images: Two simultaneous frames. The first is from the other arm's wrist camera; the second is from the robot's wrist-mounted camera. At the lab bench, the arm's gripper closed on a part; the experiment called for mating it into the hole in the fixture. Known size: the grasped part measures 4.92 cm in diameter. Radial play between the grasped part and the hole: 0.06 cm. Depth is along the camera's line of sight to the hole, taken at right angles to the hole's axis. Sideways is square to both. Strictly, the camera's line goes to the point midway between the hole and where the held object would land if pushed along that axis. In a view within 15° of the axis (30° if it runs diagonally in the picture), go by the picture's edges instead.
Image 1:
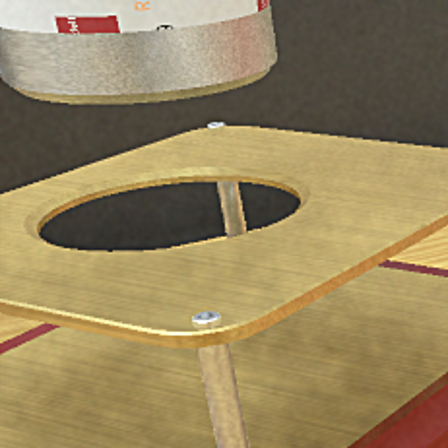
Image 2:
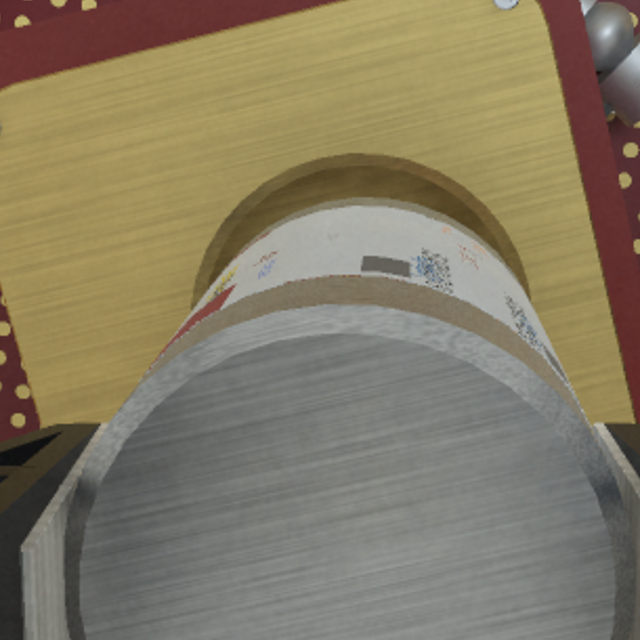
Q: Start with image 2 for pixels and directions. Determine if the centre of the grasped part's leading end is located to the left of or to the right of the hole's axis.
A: Right

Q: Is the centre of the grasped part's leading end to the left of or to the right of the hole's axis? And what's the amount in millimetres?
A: 1.2 mm right

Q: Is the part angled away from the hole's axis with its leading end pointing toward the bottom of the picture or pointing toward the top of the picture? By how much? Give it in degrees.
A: 0.1 degrees up

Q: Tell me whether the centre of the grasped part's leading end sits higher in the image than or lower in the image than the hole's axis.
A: Lower

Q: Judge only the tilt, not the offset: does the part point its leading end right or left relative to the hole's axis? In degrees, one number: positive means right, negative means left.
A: 1.1

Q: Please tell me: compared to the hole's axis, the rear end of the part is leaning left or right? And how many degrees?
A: 1.1 degrees left
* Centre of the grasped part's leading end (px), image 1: (146, 75)
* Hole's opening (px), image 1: (171, 204)
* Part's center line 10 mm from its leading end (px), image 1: (134, 19)
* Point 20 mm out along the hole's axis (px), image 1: (149, 102)
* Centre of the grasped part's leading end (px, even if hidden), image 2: (367, 368)
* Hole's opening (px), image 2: (361, 324)
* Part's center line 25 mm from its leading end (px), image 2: (363, 416)
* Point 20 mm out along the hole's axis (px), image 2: (359, 352)
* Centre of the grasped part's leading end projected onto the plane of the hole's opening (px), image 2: (368, 332)
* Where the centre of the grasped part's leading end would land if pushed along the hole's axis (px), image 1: (173, 202)

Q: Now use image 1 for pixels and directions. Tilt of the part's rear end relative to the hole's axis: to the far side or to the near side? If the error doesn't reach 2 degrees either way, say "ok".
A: ok
